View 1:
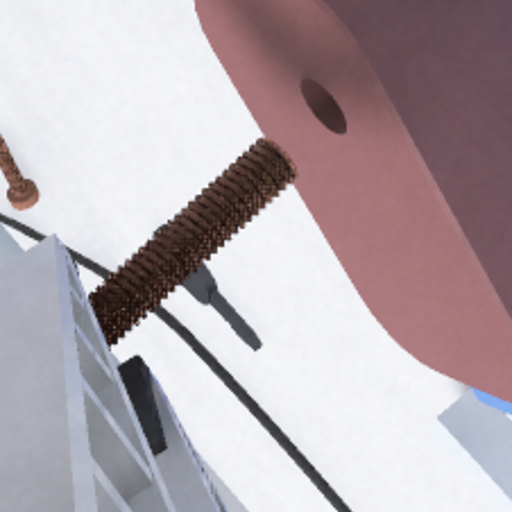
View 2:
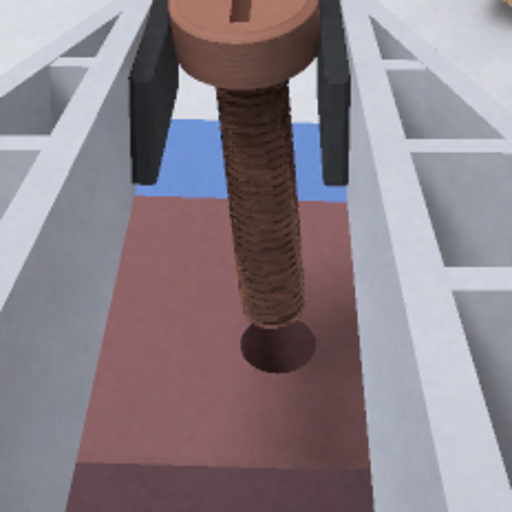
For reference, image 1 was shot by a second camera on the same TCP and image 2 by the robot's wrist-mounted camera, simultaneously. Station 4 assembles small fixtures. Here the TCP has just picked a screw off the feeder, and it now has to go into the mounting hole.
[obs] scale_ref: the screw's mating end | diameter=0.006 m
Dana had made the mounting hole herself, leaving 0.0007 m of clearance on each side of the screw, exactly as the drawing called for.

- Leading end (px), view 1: [278, 157]
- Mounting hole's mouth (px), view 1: [323, 106]
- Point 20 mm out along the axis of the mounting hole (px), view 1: [179, 218]
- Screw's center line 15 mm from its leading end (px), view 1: [175, 253]
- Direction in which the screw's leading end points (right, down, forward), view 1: [0.73, -0.67, 0.17]
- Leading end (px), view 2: [273, 305]
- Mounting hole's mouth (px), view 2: [278, 344]
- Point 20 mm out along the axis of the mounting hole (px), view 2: [279, 188]
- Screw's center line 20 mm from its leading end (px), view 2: [257, 140]
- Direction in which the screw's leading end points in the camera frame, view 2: [0.05, 0.80, 0.60]
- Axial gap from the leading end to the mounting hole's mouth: 8.3 mm
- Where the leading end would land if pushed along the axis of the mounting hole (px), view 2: [273, 367]
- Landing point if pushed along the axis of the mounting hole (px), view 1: [338, 111]
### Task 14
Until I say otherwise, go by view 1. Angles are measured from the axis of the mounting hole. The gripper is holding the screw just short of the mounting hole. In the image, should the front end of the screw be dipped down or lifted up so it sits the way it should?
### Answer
down
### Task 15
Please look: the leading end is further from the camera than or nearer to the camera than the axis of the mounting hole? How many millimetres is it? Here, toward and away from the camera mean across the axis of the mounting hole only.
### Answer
Nearer, 2.6 mm
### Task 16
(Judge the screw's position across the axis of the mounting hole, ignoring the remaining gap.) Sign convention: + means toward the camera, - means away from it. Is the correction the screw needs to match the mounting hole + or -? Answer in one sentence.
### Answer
The correction is -.
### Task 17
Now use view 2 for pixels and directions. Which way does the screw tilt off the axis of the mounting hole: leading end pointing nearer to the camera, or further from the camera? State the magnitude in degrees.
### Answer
Further, 2 degrees
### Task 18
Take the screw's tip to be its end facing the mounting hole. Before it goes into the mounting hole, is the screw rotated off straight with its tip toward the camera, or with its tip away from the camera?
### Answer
It's rotated with its tip away from the camera.
